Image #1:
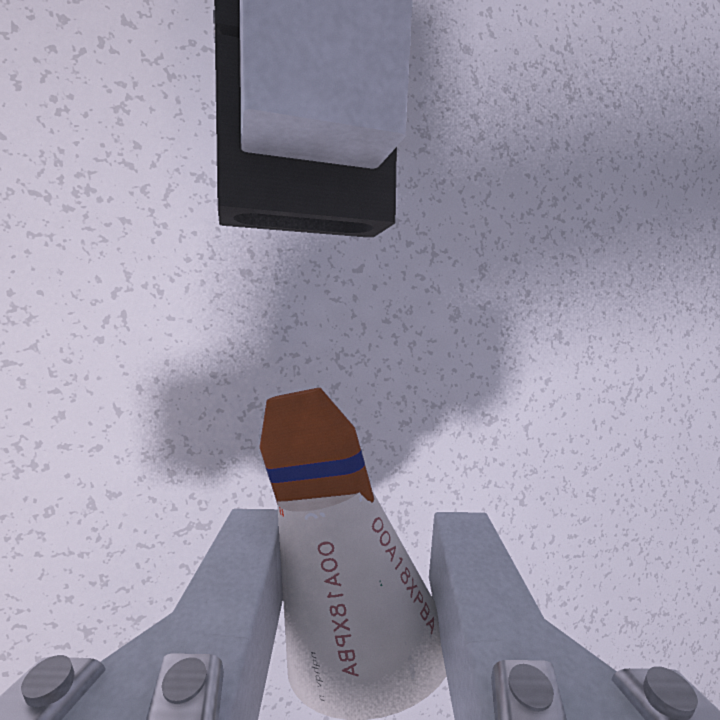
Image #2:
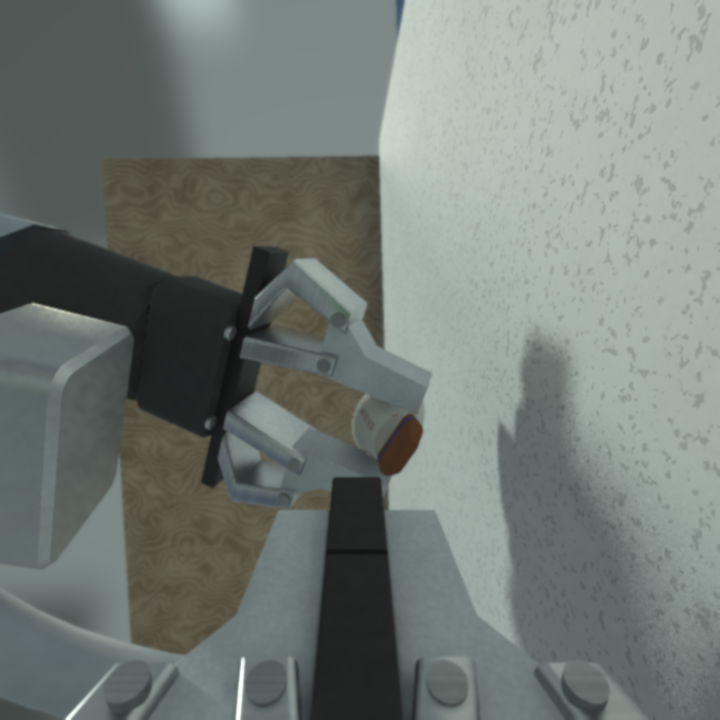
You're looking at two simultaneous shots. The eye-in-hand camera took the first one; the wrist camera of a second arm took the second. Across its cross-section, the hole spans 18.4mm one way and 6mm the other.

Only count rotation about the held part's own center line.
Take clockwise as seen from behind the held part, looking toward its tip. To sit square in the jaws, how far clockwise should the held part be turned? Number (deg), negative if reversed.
16
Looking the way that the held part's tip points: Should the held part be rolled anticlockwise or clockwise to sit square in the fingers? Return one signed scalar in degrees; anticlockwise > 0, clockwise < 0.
-16
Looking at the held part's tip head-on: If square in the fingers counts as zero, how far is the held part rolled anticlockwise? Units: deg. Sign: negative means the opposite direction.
-16
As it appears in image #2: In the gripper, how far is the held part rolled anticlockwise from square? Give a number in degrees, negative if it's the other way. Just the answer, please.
-16
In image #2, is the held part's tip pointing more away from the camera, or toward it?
toward
